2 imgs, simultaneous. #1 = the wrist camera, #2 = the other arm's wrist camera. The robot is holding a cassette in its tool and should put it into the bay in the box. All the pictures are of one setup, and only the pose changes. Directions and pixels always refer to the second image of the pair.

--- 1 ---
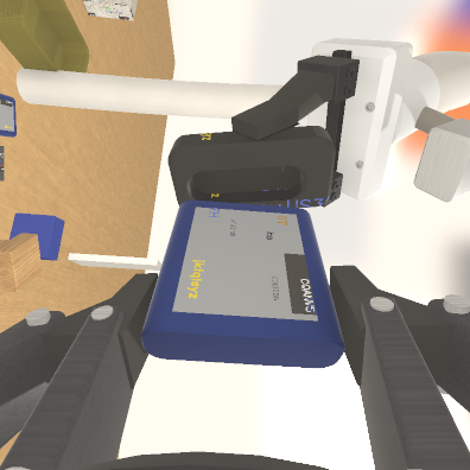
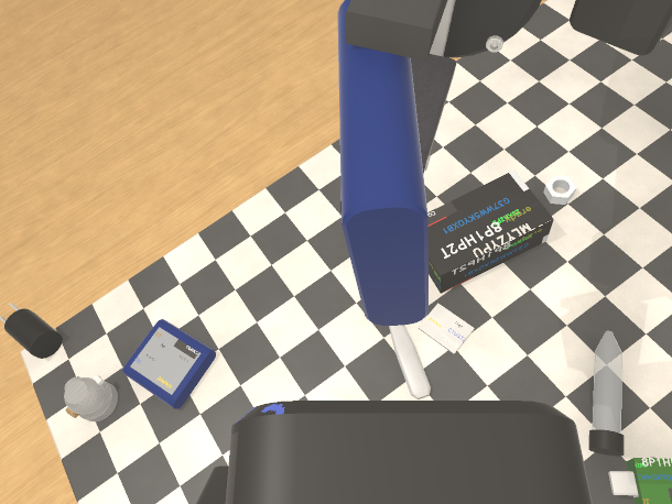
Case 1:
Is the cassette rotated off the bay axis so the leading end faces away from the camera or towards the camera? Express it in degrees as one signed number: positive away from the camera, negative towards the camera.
0
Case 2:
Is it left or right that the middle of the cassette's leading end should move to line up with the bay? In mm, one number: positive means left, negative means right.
8
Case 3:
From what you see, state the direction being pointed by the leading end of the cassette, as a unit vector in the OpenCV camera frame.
[0.01, 0.88, -0.48]

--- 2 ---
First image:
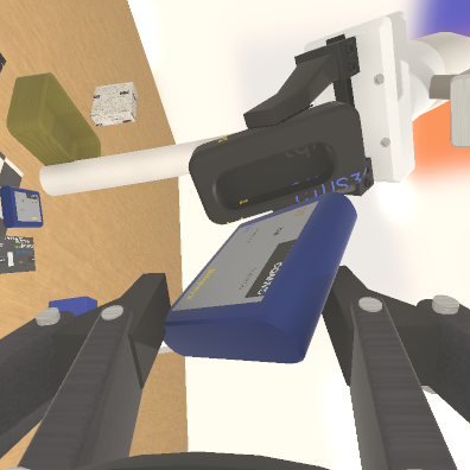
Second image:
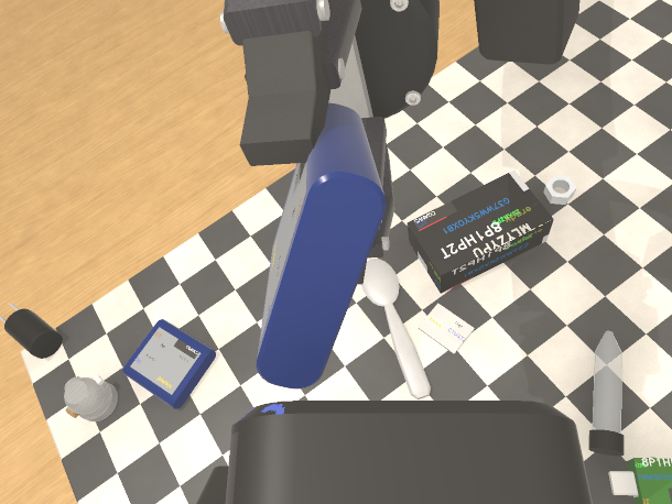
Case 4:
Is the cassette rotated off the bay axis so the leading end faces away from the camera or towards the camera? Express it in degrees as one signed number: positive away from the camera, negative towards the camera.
-32
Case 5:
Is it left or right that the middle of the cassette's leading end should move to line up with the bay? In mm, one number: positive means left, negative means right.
-7
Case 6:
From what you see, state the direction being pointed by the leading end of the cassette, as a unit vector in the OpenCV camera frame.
[0.03, 0.48, -0.88]
